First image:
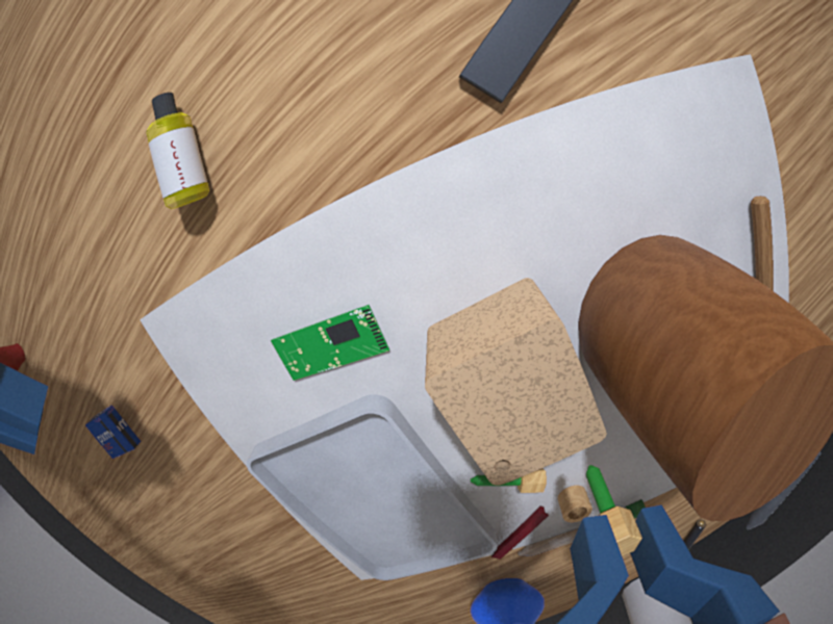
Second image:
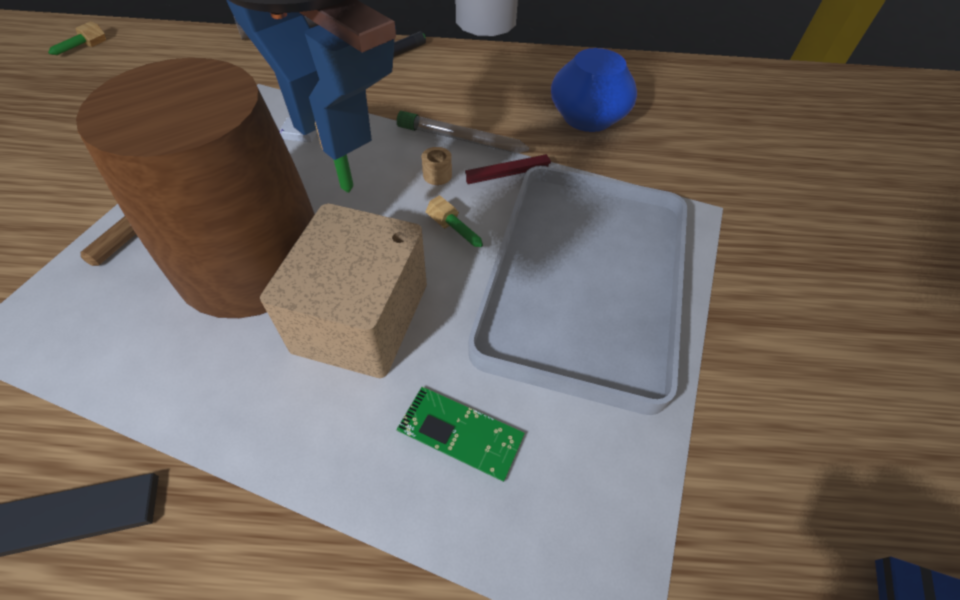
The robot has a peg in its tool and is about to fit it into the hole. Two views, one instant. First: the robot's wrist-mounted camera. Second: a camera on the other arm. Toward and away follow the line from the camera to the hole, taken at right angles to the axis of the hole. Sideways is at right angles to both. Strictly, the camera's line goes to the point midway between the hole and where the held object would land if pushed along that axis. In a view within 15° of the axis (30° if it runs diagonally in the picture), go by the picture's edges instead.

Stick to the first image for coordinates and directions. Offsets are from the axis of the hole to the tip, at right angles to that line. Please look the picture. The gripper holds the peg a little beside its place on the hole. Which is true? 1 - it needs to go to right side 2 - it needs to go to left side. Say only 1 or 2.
2
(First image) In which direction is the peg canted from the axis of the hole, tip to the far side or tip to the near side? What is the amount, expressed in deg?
0 degrees
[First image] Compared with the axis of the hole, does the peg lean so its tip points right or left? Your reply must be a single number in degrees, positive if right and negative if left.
0
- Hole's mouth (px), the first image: (502, 465)
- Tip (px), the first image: (590, 466)
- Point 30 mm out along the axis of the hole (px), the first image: (512, 520)
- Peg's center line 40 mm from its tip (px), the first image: (619, 539)
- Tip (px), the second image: (348, 191)
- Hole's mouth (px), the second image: (399, 237)
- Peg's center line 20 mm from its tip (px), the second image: (340, 159)
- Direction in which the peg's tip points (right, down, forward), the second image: [-0.03, 0.59, 0.81]
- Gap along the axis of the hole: 5.3 mm
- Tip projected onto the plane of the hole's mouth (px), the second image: (350, 199)
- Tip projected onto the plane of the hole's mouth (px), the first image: (586, 458)
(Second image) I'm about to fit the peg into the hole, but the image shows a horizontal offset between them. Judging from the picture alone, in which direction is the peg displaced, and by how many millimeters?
Left, 20.3 mm.
